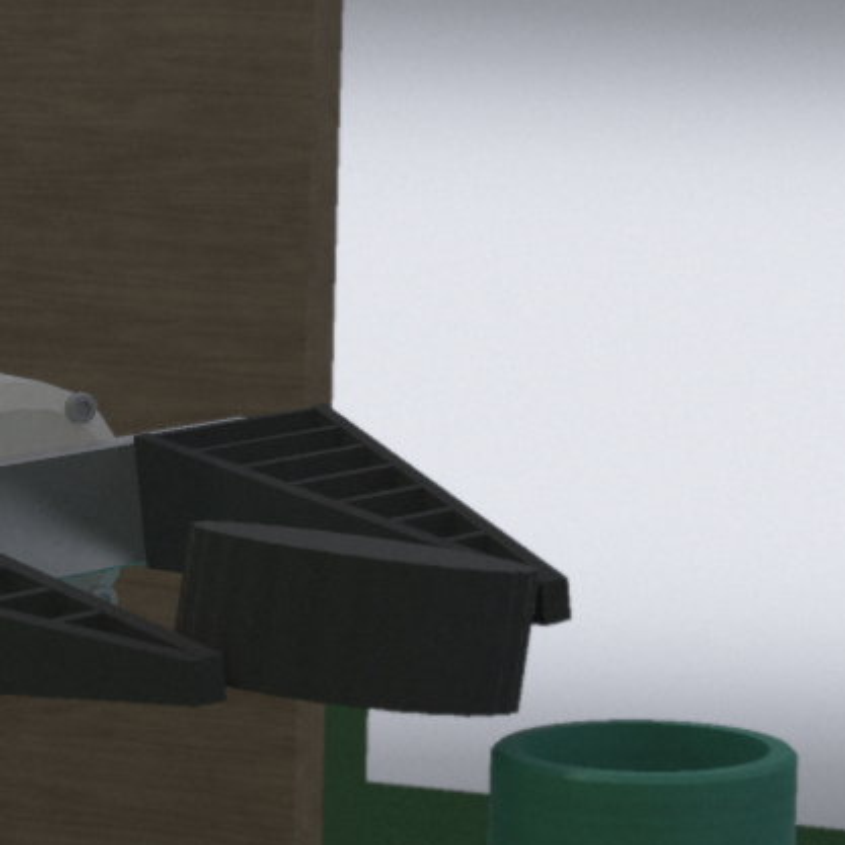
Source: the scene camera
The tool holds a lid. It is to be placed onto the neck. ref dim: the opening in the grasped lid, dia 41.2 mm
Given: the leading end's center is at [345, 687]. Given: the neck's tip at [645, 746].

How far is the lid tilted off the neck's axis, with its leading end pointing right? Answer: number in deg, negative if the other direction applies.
-7
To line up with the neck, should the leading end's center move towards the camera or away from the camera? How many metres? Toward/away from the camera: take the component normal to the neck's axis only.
towards, 0.0081 m
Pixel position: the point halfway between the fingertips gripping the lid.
[389, 639]
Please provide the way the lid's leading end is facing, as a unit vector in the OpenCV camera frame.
[-0.15, 0.99, -0.02]
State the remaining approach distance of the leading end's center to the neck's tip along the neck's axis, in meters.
0.0057 m
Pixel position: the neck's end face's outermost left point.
[497, 745]
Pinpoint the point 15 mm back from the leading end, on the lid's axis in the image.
[363, 572]
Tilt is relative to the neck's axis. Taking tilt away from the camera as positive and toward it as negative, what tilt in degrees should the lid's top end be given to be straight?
-4°
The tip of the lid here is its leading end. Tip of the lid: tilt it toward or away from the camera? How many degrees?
Away, 4°
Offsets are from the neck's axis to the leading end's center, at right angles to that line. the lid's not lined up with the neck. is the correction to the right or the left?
to the right
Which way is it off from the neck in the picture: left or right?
Left
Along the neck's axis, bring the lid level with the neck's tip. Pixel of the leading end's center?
[344, 731]
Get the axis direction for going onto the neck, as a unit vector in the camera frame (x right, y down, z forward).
[-0.04, 1.00, 0.07]
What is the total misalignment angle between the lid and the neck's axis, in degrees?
8°
